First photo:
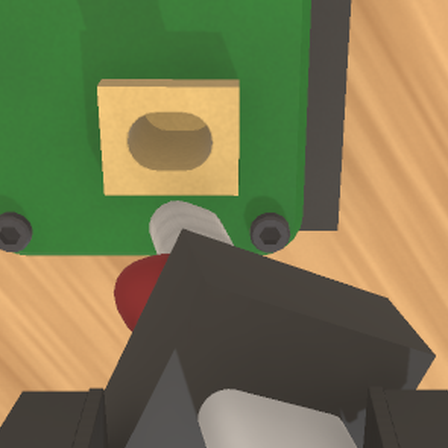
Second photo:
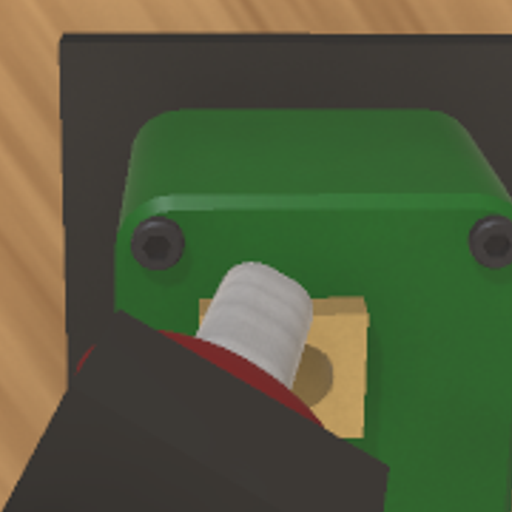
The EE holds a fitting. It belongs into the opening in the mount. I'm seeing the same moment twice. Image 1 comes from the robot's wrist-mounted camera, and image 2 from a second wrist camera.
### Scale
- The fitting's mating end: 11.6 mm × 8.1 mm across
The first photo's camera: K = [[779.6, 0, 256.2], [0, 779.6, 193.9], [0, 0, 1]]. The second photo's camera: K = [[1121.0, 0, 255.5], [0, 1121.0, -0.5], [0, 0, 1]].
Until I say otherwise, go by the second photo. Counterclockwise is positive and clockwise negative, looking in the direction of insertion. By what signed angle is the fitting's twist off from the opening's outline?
-26°

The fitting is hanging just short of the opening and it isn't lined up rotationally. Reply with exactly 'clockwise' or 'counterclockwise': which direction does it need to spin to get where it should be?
counterclockwise

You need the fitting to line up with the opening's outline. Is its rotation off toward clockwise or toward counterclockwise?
It's off toward clockwise.

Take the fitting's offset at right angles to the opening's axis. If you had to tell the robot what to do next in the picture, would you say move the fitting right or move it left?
I'd say move it right.

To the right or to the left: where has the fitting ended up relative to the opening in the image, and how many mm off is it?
To the left, 1 mm

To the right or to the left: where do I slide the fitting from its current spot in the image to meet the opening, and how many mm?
To the right, 1 mm

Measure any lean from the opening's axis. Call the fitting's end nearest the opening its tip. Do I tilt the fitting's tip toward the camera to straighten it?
Yes.

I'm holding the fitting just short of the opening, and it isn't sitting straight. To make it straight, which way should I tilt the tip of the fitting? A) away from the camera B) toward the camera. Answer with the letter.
B

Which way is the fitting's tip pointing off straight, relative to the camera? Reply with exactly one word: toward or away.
away

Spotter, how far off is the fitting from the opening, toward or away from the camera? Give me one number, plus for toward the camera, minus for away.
+13 mm

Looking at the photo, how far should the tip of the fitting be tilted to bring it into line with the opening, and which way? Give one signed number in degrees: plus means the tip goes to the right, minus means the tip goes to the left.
-14°

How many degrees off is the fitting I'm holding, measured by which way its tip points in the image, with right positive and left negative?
14°
